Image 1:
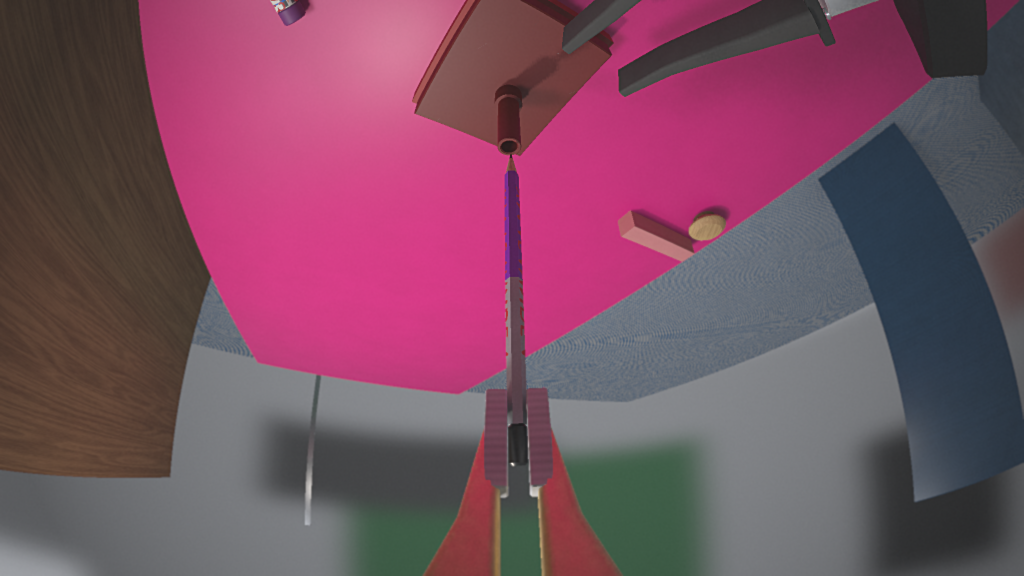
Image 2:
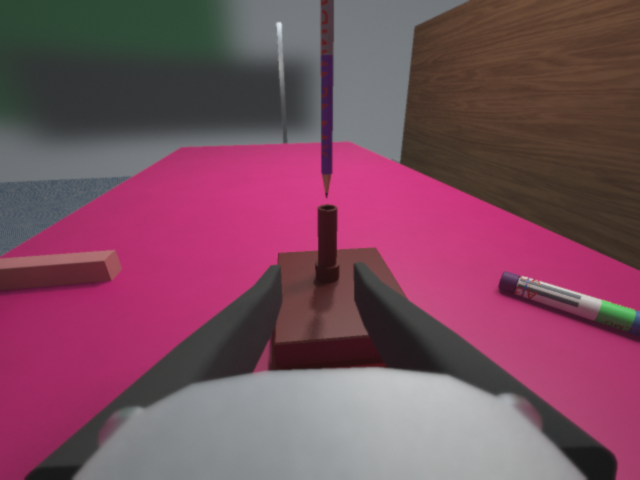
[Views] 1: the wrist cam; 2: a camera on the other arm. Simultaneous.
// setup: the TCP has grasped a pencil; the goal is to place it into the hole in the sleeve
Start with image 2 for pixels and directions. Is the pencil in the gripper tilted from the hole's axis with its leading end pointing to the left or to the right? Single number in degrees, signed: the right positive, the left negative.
-0.1
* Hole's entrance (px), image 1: [509, 147]
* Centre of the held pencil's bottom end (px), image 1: [510, 154]
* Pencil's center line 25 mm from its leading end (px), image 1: [511, 189]
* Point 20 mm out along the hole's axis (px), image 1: [509, 173]
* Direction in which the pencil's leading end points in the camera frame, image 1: [-0.02, -0.89, 0.46]
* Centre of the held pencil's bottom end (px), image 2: [326, 198]
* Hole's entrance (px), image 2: [327, 207]
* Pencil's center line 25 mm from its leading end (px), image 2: [326, 156]
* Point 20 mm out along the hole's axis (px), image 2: [327, 175]
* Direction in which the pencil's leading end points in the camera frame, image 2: [0.01, 0.90, 0.43]
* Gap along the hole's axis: 5.8 mm
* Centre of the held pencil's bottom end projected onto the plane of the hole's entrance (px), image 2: [326, 207]
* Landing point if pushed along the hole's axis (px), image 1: [510, 147]
